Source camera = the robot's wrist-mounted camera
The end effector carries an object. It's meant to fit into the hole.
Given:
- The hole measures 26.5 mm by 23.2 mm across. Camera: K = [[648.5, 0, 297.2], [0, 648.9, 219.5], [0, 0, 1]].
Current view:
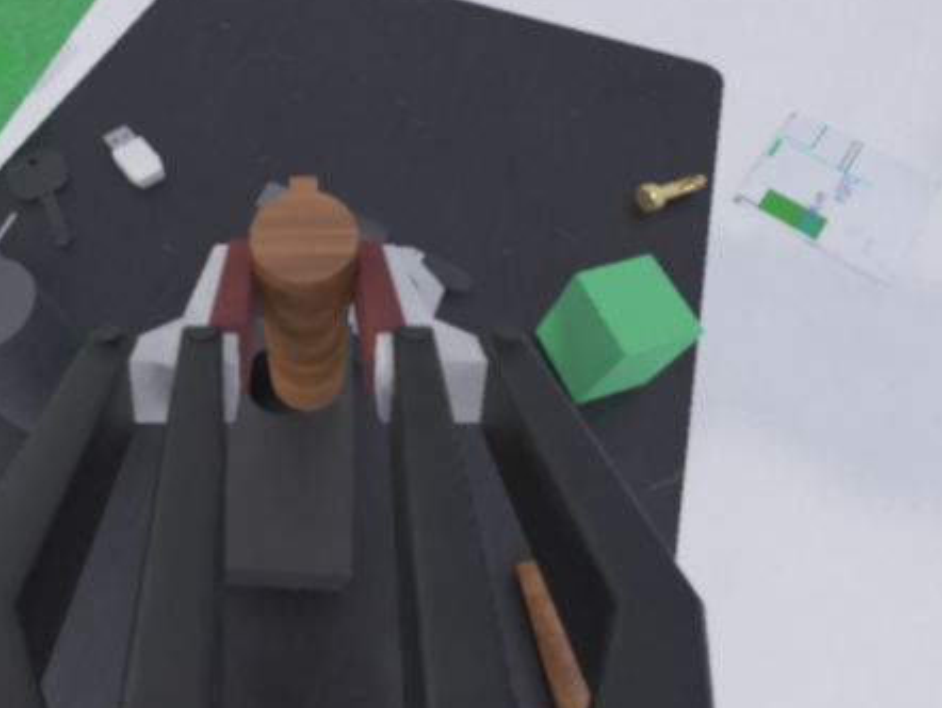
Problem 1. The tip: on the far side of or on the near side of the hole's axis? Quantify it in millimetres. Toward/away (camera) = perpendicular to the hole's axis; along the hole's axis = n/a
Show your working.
Tip at [307, 374], hole at [281, 378]
Gap along the axis ≈ 14.2 mm
Pushed straight in, it lands at [307, 392]
Its miss has a component of 14.1 px to the near side
Scale that way ≈ 3.11 px/mm
Offset = 14.1 / 3.11 = 4.5 mm
Answer: near side, 4.5 mm
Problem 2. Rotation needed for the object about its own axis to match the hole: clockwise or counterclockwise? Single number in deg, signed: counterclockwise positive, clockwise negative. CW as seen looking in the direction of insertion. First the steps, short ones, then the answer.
Across its tip, its midline runs from [272, 374] to [343, 374]
Matched to the hole, that would run from [272, 373] to [343, 376]
So it's rolled about 3° counterclockwise
Answer: -3
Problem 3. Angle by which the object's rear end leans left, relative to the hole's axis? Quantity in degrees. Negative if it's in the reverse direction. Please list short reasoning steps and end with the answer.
Tip at [307, 374]
50 mm back along its center line: [305, 297]
If it were straight, that would be at [310, 291]
The difference has a component of 5.0 px left
At about 4.4 px/mm, that's 5.0 / 4.4 = 1.1 mm
Its rear end leans asin(1.1 / 50) = 1° that way, so its tip points right
Answer: 1
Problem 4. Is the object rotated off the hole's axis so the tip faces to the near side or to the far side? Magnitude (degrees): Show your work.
Tip at [307, 374]
50 mm back along its center line: [305, 297]
If it were straight, that would be at [310, 291]
The difference has a component of 5.8 px to the near side
At about 3.9 px/mm, that's 5.8 / 3.9 = 1.5 mm
Its rear end leans asin(1.5 / 50) = 2° that way, so its tip points to the far side
Answer: far side, 2 degrees
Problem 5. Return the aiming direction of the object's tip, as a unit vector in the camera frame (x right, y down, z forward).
[0.02, 0.55, 0.84]
